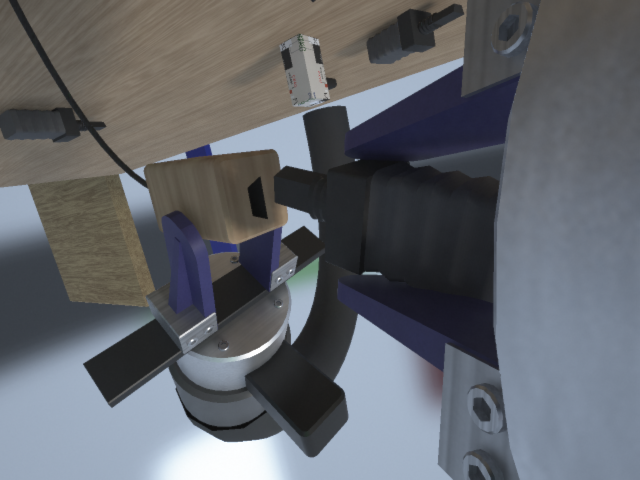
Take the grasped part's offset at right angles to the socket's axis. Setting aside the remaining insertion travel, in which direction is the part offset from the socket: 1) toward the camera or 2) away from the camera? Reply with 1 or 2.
2

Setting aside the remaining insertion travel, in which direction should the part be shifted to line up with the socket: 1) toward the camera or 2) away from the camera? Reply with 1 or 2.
1

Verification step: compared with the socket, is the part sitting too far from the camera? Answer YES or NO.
YES

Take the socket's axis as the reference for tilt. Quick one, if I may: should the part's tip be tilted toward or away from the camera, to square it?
Away

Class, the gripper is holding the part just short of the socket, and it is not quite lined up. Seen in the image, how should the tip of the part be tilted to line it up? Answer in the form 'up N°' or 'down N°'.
down 11.5°

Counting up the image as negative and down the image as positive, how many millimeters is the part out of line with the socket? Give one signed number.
-4 mm
